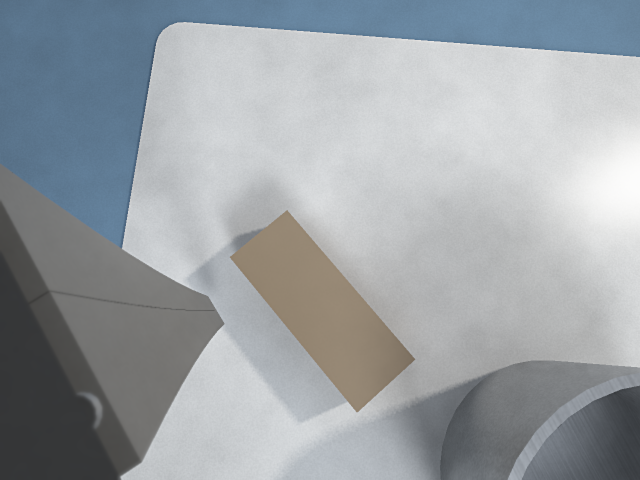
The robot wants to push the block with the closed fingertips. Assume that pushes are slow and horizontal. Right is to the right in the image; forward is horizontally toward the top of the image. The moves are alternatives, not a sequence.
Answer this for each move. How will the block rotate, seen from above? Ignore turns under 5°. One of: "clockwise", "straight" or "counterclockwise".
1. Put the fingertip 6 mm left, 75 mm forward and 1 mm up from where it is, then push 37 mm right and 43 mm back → straight
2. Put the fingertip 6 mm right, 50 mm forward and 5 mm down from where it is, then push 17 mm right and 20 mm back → straight
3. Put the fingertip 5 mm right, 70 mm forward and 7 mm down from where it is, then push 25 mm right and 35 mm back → straight
